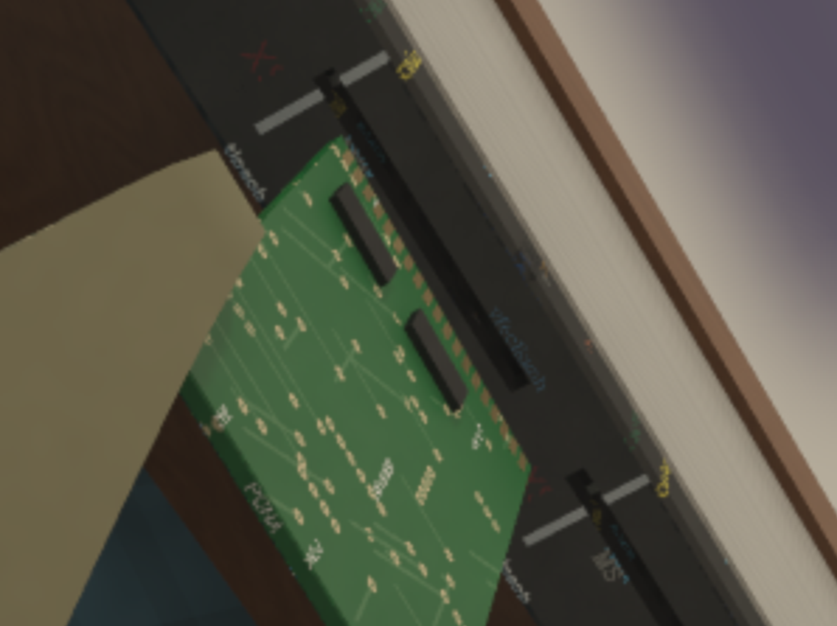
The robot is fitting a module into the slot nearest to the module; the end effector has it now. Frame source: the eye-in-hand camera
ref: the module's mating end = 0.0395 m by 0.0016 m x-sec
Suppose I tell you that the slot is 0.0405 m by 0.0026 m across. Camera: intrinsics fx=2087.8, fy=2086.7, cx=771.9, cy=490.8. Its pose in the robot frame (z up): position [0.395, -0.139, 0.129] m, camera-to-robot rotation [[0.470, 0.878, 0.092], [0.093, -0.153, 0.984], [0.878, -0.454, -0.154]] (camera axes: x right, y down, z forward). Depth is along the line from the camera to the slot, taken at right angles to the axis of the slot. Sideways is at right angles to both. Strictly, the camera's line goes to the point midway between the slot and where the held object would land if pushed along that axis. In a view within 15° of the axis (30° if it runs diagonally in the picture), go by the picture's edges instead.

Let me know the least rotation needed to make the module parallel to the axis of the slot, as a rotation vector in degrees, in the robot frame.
[-1, 0, 2]
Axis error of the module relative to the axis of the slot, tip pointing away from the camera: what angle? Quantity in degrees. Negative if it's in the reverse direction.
0
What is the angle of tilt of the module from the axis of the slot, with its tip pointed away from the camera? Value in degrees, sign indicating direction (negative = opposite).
0
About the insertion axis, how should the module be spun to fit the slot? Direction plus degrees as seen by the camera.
CCW 2°
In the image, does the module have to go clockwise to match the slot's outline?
No.
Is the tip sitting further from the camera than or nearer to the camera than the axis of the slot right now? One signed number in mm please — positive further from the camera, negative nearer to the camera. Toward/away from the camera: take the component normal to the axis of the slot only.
2
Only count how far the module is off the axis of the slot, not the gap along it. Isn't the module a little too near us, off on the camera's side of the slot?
No
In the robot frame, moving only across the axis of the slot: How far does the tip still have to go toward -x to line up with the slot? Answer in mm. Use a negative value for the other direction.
4
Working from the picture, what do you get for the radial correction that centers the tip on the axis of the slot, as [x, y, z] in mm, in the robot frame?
[-4.3, -1.2, -0.4]
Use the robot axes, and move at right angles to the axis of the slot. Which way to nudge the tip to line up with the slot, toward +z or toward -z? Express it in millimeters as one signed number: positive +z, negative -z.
0
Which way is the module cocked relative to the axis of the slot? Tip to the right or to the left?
Right
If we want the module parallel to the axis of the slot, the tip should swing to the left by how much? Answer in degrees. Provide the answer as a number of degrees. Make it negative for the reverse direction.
2
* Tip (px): (432, 309)
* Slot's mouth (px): (424, 235)
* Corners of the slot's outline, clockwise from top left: (312, 78), (332, 66), (530, 382), (511, 393)
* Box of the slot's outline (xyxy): [312, 66, 530, 393]
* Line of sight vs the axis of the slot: 17°
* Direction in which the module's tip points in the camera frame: [-0.01, -0.36, 0.93]
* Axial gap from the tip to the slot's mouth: 15 mm
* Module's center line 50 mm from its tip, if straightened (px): (359, 490)
